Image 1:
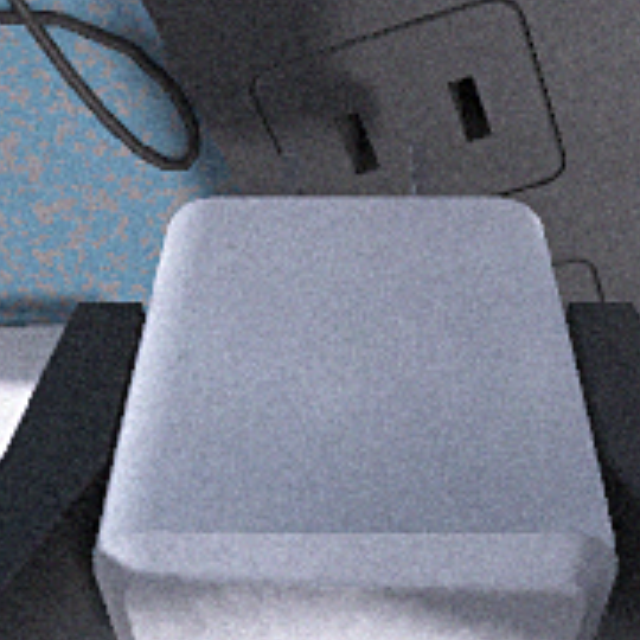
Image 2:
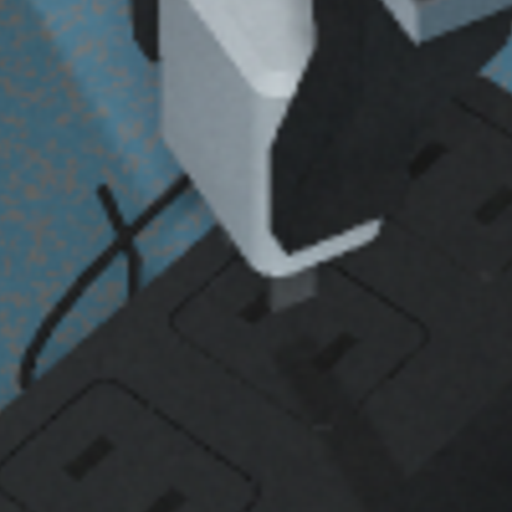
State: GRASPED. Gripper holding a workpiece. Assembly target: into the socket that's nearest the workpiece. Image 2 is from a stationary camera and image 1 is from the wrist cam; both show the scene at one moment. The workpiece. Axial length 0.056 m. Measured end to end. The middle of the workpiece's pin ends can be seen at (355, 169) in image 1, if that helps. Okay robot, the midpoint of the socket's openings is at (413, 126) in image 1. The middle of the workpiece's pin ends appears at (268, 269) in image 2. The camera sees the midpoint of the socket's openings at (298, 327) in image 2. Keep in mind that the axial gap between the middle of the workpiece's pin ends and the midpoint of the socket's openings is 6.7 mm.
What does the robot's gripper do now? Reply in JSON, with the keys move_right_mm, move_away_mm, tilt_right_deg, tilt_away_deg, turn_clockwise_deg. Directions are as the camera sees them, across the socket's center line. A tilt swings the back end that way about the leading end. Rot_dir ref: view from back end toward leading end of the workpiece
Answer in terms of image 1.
{"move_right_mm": 6.2, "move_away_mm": -0.9, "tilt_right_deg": 0, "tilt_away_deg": 0, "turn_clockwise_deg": -20}
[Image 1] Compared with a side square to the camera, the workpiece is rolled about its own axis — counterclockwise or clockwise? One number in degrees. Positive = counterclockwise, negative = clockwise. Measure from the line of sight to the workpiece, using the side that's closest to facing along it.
0.0
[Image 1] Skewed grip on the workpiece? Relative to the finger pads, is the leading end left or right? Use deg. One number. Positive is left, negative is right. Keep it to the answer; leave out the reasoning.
0.0
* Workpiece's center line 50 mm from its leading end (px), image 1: (355, 579)
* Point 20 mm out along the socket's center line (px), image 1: (423, 234)
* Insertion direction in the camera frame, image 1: [0.00, -0.70, 0.72]
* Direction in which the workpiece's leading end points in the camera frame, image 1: [0.00, -0.70, 0.72]
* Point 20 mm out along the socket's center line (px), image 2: (300, 234)
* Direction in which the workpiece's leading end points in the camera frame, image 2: [0.04, 0.65, 0.76]
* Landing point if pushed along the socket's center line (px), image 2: (268, 300)
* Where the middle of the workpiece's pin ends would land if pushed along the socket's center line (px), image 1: (355, 137)
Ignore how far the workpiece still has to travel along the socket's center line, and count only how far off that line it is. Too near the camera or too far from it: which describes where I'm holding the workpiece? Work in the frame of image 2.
Too far from it.
